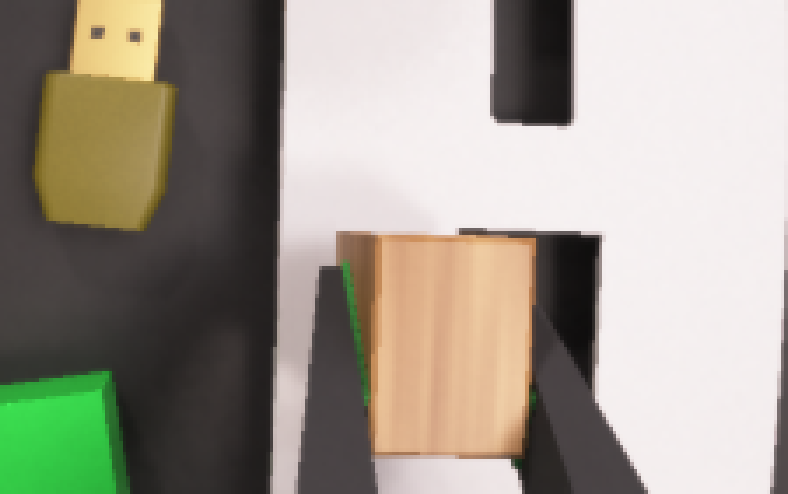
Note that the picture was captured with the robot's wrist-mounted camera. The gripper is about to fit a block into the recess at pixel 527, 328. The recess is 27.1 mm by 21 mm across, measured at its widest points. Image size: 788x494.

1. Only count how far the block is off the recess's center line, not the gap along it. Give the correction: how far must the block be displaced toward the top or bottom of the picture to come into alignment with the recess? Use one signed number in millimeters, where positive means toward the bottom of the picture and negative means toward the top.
+2 mm
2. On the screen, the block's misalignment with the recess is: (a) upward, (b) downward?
(a) upward
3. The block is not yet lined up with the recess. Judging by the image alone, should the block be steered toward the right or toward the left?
Toward the right
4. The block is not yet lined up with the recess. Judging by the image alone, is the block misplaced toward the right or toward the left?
Toward the left
